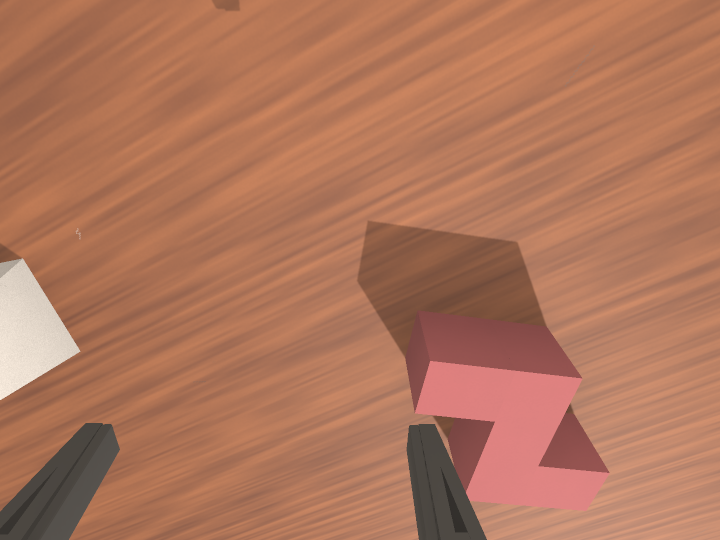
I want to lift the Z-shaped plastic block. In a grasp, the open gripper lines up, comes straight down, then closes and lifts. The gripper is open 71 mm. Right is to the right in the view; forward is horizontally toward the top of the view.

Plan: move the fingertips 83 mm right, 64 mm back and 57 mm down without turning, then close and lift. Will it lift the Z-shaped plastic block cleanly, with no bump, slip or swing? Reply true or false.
true

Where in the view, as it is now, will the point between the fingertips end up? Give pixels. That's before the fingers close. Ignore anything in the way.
(495, 434)

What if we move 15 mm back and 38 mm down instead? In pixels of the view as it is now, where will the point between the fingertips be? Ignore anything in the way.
(288, 377)

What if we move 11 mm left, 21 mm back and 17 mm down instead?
(245, 440)

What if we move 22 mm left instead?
(172, 437)

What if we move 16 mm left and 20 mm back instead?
(212, 491)

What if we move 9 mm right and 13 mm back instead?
(302, 470)
